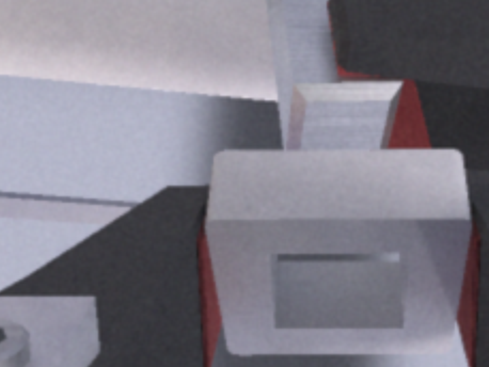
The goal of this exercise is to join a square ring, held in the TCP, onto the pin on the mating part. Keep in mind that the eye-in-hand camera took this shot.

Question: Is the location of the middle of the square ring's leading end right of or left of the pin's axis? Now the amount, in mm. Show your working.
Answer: Leading end at (338, 224), pin at (343, 130)
Gap along the axis ≈ 20.5 mm
Pushed straight on, it lands at (320, 119)
Its miss has a component of 20.5 px left
Scale that way ≈ 6.33 px/mm
Offset = 20.5 / 6.33 = 3.2 mm
So: Left, 3.2 mm
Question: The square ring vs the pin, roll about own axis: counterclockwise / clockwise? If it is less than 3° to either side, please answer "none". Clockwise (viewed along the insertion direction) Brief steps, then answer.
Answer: Across its leading end, its midline runs from (224, 225) to (452, 223)
Matched to the pin, that would run from (224, 216) to (450, 232)
So it's rolled about 7° counterclockwise
So: Counterclockwise
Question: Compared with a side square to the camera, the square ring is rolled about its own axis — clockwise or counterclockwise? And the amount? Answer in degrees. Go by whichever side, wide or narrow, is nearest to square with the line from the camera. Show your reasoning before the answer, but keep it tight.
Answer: Across its leading end, its midline runs from (224, 225) to (452, 223)
Square to the camera, that would run from (224, 225) to (452, 223)
So it's rolled about 0°
So: 0°
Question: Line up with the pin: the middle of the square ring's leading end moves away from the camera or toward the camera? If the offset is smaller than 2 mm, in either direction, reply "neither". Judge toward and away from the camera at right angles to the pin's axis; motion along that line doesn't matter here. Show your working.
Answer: Leading end at (338, 224), pin at (343, 130)
Gap along the axis ≈ 20.5 mm
Pushed straight on, it lands at (320, 119)
Its miss has a component of 14.5 px toward the camera
Scale that way ≈ 4.3 px/mm
Offset = 14.5 / 4.3 = 3.4 mm
So: Away
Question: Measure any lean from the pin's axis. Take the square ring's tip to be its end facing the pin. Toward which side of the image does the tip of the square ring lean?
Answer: Right
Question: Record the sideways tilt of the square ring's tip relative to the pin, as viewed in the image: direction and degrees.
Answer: Right, 7°
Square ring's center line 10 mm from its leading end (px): (338, 285)
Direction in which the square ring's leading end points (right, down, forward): [0.00, -0.71, 0.71]
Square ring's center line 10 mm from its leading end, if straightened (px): (348, 285)
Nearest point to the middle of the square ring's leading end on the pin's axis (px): (363, 234)
